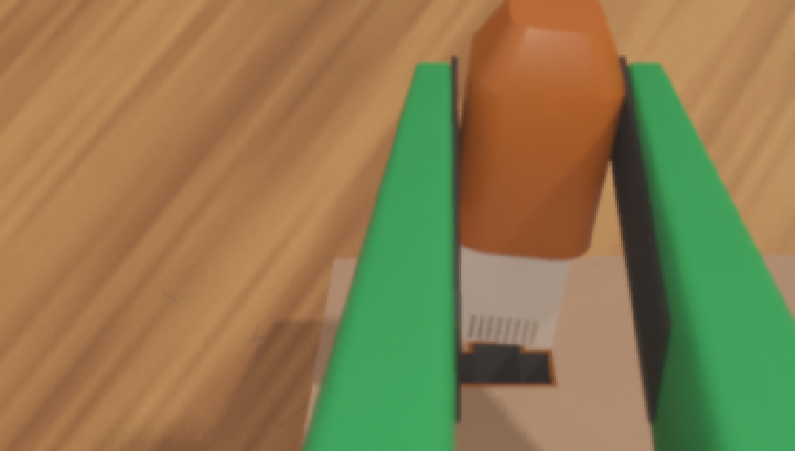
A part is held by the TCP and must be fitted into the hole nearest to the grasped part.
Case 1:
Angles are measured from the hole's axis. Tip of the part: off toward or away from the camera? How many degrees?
Away, 14°
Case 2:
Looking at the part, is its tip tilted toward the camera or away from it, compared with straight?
away
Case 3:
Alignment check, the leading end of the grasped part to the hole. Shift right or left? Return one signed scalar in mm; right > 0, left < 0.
0
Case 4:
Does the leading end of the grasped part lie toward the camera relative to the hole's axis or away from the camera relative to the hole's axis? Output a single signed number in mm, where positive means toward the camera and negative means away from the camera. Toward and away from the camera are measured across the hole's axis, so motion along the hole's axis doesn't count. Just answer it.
+3
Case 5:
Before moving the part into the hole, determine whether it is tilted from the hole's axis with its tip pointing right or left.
Left
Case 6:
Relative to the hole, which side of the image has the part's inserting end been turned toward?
Left
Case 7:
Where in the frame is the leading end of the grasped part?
(499, 324)
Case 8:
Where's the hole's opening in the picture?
(497, 368)
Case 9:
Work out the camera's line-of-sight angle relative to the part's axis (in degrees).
49 degrees
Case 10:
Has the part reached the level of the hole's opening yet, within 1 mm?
No
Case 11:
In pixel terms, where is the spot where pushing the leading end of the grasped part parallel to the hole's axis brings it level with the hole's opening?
(499, 380)
